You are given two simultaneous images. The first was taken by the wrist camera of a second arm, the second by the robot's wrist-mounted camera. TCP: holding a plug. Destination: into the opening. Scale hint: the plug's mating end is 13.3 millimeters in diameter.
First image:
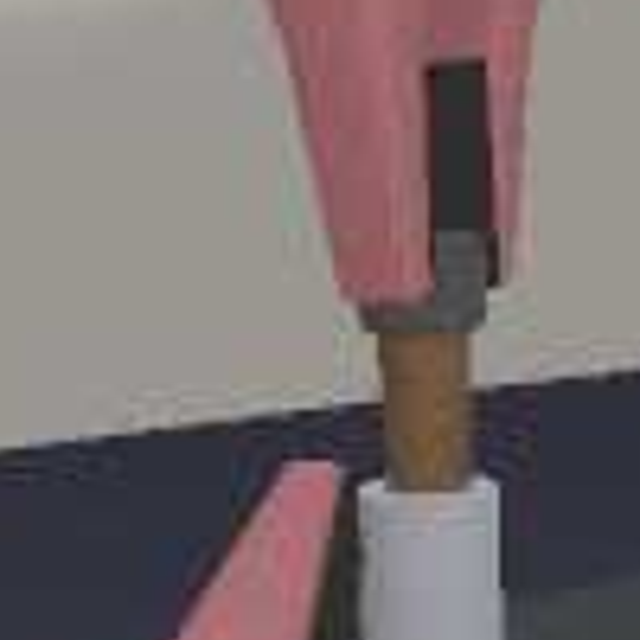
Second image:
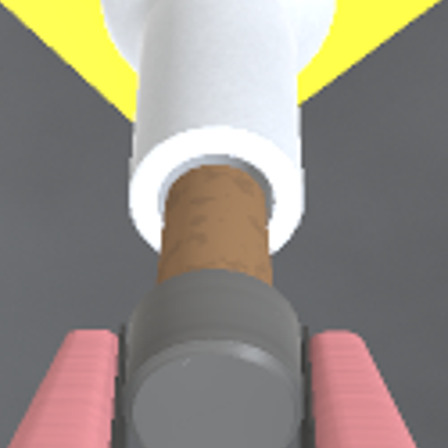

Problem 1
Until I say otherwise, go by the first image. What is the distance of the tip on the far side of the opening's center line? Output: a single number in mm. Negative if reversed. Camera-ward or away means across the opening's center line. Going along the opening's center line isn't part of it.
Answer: 0
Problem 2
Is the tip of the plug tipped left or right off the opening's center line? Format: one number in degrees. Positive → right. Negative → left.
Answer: 0
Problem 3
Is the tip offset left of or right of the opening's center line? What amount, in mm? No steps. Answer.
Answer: 0 mm
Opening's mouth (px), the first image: (427, 486)
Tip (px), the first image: (428, 485)
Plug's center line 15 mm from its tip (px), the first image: (425, 385)
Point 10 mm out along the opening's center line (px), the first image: (425, 419)
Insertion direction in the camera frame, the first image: [0.01, 0.98, 0.21]
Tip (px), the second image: (215, 206)
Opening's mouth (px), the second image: (216, 203)
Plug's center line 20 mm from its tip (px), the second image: (214, 312)
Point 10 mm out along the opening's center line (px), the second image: (215, 254)
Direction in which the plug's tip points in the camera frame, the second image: [0.01, -0.66, 0.75]
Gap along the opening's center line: 0 mm
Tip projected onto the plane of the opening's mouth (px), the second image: (215, 205)
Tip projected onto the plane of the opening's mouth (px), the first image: (428, 486)
